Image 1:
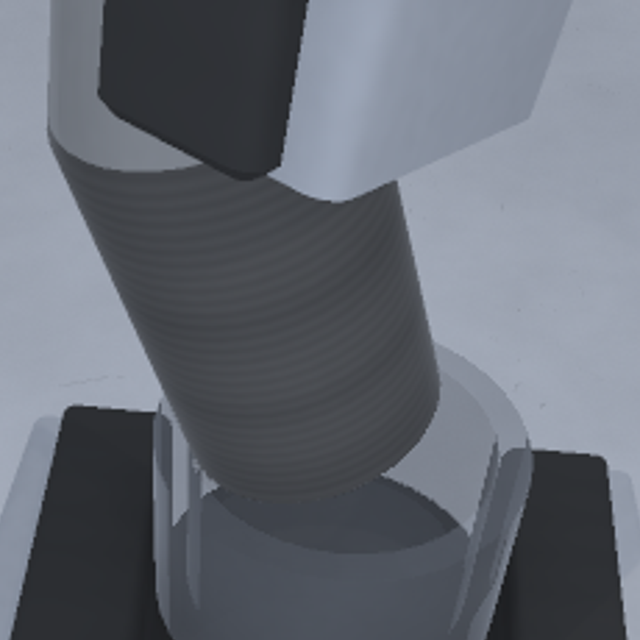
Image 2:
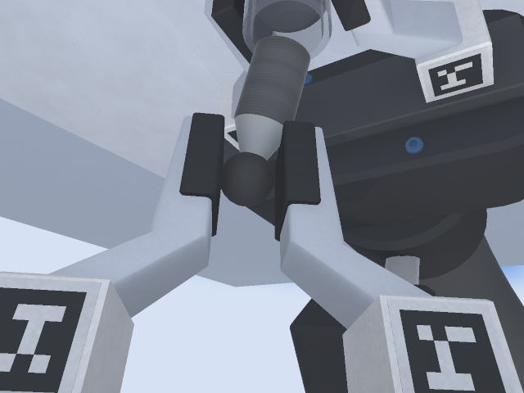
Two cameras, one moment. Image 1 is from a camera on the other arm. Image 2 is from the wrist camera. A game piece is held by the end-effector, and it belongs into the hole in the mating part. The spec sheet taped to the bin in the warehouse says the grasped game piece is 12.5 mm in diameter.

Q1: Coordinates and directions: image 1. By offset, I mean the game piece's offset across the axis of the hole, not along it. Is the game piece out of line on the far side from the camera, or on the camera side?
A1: On the camera side, 2 mm.

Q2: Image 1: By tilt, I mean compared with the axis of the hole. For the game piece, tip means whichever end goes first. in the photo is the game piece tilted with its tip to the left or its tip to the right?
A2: right

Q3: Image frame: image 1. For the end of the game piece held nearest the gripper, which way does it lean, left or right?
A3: left

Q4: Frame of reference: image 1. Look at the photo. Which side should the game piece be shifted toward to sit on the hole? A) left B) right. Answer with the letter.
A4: B

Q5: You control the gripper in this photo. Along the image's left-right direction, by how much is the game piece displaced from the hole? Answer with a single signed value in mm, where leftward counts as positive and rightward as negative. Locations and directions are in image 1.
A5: +2 mm

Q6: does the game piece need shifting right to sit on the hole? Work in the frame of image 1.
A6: yes

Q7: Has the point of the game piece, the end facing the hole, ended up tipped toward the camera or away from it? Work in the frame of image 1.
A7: Away from it

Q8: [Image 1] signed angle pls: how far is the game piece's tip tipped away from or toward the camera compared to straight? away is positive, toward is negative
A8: +6°

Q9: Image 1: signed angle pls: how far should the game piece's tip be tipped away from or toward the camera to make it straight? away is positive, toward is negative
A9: -6°
